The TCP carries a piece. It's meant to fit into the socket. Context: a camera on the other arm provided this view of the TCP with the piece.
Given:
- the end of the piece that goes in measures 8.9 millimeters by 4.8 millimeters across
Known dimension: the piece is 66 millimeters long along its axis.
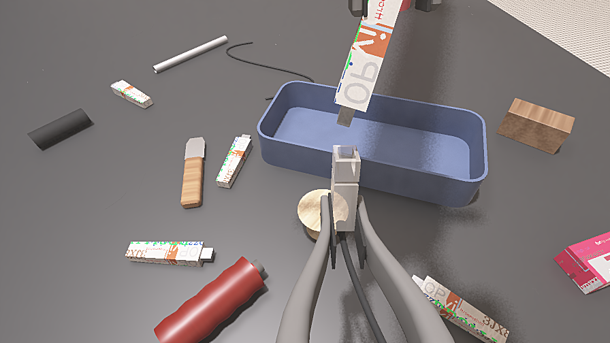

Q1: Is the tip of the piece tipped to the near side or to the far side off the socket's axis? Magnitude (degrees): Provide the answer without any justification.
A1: Near side, 3 degrees
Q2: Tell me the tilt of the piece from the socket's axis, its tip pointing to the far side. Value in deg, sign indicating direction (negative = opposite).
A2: -3
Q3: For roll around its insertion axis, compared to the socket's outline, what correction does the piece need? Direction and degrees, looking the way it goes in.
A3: Counterclockwise 8°
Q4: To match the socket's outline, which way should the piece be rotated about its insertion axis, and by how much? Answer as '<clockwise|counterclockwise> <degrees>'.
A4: counterclockwise 8
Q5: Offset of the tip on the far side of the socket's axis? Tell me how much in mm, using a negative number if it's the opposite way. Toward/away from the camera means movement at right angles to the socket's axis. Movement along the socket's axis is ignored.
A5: 1.4
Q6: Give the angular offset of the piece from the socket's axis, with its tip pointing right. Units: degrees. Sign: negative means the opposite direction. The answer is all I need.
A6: -14
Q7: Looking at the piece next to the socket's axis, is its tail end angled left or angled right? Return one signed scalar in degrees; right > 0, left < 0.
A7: 14
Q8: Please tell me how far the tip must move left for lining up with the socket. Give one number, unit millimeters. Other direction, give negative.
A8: -1.9
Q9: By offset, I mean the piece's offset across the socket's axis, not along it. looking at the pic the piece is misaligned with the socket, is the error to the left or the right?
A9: to the left
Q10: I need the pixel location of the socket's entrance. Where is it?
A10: (346,152)
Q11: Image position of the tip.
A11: (343,121)
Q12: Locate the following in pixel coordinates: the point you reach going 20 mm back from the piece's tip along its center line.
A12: (361,68)
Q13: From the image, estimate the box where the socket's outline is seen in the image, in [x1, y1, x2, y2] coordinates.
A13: [337, 146, 356, 158]
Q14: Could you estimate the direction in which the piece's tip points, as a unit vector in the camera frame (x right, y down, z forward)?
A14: [-0.25, 0.84, 0.47]
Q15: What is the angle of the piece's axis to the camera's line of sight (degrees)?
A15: 72 degrees
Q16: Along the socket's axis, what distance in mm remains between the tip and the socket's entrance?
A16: 11.8 mm
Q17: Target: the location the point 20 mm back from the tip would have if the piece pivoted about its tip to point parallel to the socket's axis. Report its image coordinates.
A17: (346,66)
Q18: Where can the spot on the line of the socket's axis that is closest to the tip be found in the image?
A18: (348,123)
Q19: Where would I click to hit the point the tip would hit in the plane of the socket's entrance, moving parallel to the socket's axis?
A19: (341,150)
